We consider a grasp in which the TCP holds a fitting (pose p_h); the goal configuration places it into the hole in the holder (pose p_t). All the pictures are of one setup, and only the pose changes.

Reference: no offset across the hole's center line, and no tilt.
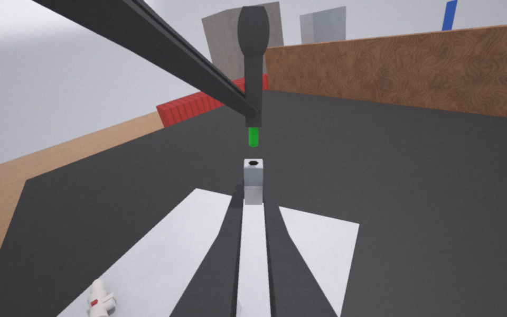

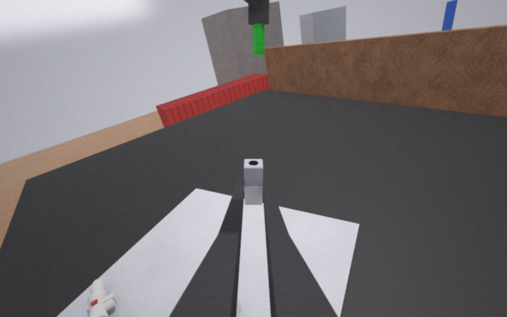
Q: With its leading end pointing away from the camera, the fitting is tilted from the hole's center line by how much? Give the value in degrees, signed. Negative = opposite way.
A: -3

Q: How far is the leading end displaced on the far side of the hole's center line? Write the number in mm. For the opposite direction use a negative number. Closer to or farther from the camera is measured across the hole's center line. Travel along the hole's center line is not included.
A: -2.2

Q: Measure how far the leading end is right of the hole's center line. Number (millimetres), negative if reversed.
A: 2.0
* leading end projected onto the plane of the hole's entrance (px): (257, 165)
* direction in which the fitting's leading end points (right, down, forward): [0.00, 0.90, 0.45]
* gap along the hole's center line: 50.6 mm

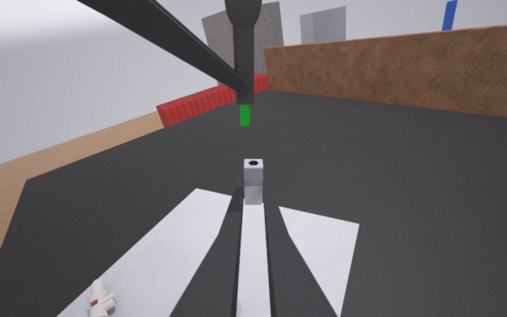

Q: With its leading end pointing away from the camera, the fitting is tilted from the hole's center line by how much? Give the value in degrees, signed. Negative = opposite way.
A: 0

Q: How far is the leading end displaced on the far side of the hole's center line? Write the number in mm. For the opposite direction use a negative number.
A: 0.3

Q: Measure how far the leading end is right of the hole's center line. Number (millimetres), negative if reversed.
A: -3.9
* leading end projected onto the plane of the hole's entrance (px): (245, 162)
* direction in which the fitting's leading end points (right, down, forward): [0.00, 0.87, 0.50]
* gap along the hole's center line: 20.5 mm

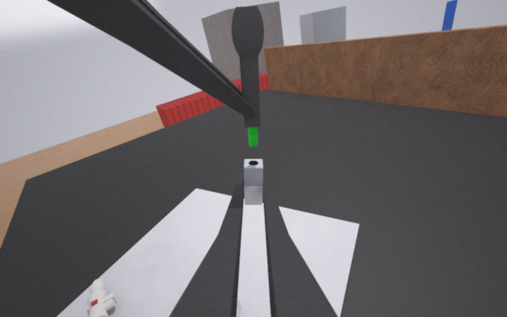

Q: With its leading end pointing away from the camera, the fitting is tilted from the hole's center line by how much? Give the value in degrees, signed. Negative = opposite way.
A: 0

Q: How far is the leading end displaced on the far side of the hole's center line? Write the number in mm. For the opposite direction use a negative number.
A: 0.2

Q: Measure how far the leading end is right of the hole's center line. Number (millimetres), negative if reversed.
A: 0.0
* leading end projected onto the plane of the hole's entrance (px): (253, 162)
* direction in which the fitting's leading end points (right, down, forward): [0.05, 0.87, 0.50]
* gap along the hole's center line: 10.1 mm

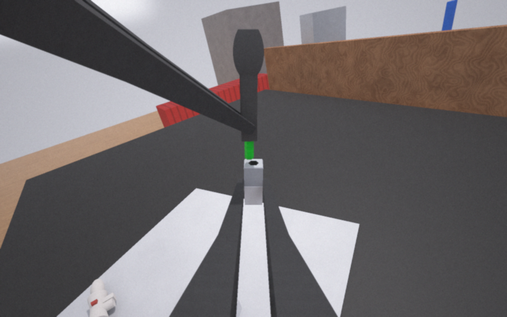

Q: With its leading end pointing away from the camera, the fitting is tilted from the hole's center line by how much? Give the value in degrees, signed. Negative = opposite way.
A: 0

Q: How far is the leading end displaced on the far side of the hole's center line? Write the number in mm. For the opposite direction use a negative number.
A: 0.0

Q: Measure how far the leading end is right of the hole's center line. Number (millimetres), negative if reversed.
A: -2.1
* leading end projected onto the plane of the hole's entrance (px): (249, 163)
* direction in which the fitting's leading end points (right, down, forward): [0.00, 0.87, 0.49]
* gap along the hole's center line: 2.9 mm

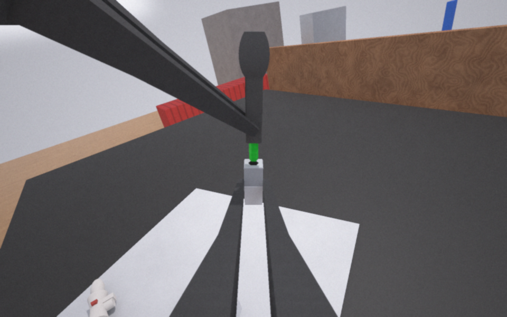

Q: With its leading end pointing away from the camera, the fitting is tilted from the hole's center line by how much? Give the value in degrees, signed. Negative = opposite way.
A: 0

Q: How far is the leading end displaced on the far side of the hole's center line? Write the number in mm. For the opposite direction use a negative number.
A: -0.3

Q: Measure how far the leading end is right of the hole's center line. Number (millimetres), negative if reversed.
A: 0.1
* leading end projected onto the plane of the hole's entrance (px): (253, 163)
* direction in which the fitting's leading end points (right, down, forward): [0.00, 0.87, 0.50]
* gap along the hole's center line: 2.2 mm

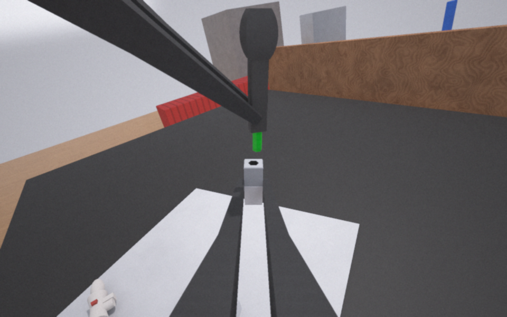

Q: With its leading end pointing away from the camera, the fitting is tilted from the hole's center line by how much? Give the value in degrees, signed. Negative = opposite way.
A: 2

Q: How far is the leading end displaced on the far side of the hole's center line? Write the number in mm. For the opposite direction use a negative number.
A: -3.5

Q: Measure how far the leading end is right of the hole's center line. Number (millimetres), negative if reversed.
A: 1.8
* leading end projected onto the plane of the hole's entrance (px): (257, 166)
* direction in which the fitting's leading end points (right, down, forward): [0.00, 0.85, 0.53]
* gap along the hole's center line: 9.3 mm

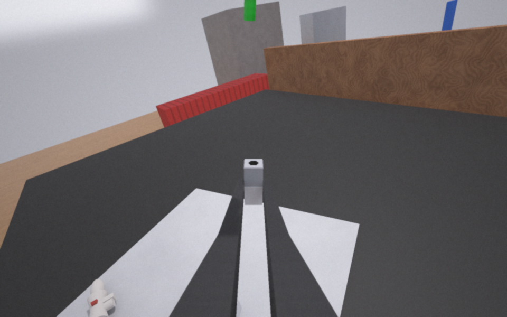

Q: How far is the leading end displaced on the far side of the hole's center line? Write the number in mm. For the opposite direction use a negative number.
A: 2.5

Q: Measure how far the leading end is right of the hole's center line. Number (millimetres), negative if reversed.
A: -1.5
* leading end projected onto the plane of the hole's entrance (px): (250, 160)
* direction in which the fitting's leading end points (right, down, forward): [-0.05, 0.88, 0.47]
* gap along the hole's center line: 62.1 mm
